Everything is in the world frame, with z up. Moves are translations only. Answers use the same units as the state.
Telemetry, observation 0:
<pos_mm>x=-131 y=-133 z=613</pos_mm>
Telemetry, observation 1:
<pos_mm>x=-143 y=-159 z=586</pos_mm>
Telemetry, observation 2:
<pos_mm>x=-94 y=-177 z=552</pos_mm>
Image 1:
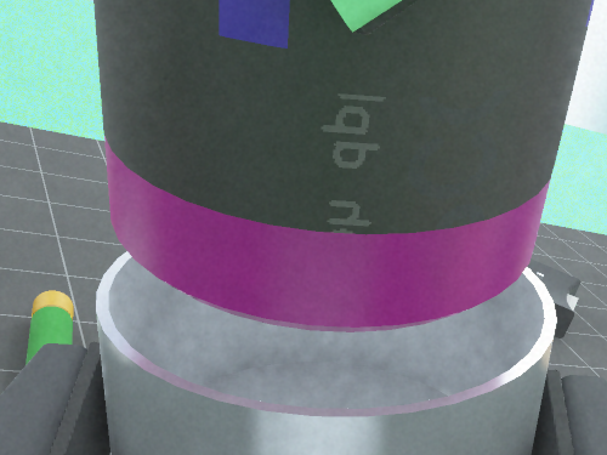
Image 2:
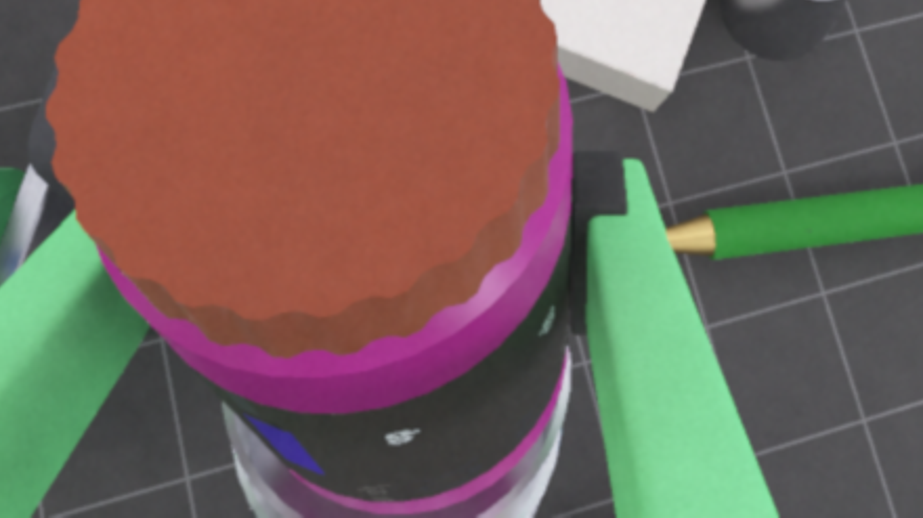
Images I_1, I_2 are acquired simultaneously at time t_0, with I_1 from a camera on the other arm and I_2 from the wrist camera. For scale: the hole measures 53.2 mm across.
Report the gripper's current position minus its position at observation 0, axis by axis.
x=37 y=-44 z=-61
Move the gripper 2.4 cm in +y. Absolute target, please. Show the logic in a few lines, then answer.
Now at x=-94 y=-177 z=552
Move by x=0 y=24 z=0
x: -94 + 0 = -94
y: -177 + 24 = -153
z: 552 + 0 = 552
So: x=-94 y=-153 z=552
